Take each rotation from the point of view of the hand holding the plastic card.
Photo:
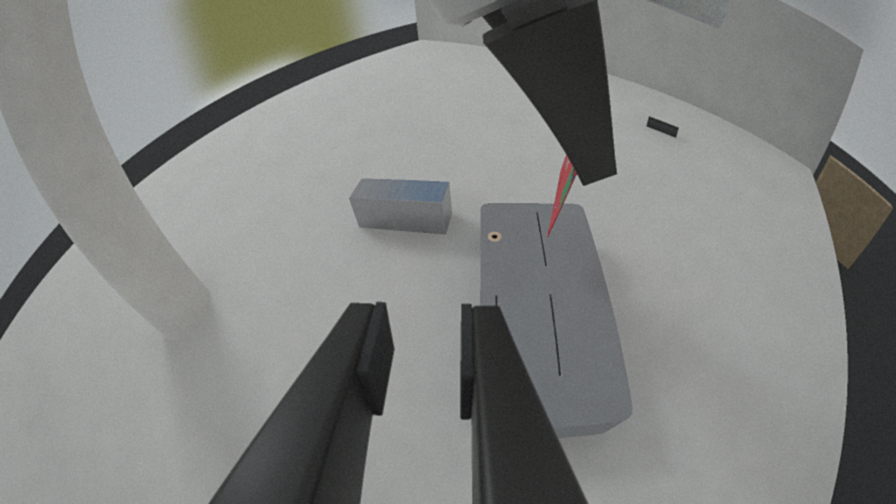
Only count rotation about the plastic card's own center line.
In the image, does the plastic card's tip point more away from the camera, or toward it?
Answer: away
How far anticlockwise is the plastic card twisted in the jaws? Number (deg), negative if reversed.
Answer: -16
